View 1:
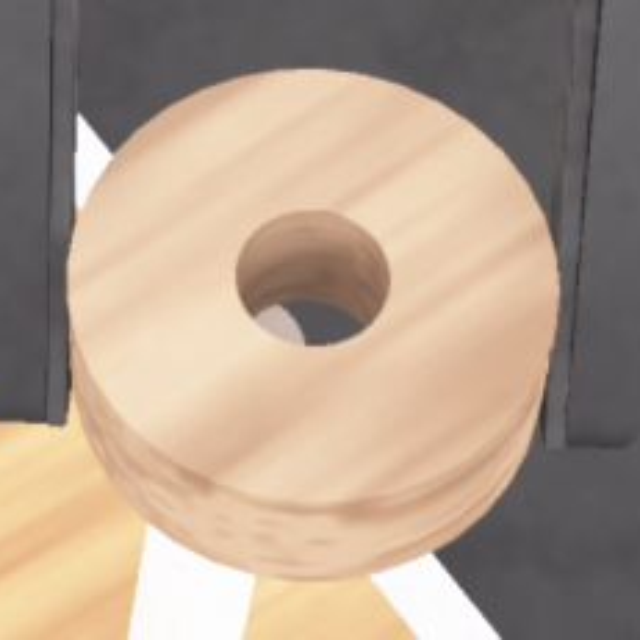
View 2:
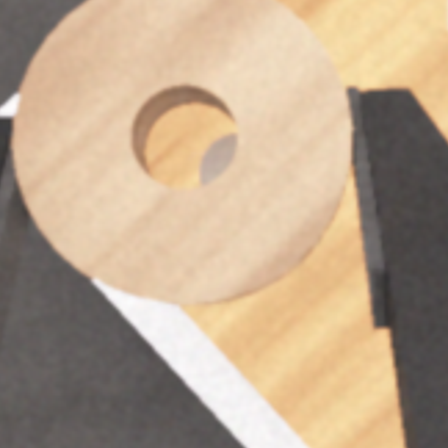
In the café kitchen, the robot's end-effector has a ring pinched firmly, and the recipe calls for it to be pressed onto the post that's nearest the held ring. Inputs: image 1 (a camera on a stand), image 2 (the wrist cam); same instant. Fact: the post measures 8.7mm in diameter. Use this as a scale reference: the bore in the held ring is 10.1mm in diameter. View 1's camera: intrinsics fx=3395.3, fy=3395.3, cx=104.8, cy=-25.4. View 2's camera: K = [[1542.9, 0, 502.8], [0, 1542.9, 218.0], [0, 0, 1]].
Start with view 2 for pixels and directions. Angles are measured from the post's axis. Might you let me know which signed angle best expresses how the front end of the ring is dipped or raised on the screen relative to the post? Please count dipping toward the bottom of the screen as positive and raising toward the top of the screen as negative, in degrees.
+5°
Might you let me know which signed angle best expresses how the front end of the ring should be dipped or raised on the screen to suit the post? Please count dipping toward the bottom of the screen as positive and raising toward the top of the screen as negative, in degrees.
-5°
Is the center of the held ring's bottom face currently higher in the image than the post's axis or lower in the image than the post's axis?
Higher
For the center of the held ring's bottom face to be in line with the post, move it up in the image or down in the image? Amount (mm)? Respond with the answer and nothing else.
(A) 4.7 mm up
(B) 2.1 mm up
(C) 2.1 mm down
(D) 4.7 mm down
C
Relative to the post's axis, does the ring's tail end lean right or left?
Right
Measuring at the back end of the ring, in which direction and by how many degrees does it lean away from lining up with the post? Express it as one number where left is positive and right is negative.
-4°
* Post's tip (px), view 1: x=242, y=346
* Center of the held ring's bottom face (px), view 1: x=305, y=365
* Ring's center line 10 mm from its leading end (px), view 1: x=311, y=295
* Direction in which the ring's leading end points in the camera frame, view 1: [0.01, 0.55, 0.83]
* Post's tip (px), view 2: x=240, y=173
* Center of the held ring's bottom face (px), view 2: x=195, y=152
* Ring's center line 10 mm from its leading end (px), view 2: x=186, y=140
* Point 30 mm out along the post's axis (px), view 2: x=195, y=165
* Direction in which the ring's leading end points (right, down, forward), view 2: [-0.12, 0.08, 0.99]
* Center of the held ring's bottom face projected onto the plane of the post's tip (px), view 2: x=198, y=153
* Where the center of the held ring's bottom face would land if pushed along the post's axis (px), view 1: x=301, y=382
